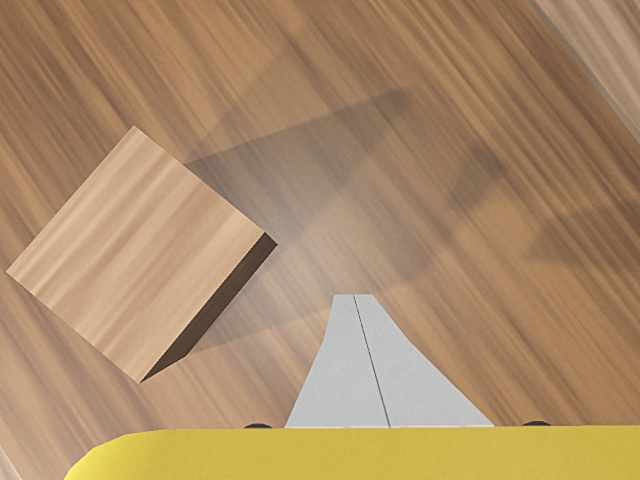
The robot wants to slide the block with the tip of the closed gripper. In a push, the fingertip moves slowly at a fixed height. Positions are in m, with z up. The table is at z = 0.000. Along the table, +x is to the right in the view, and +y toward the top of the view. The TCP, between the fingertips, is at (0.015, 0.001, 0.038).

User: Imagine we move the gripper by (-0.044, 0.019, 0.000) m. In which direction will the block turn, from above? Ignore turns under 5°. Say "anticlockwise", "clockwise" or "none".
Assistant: anticlockwise
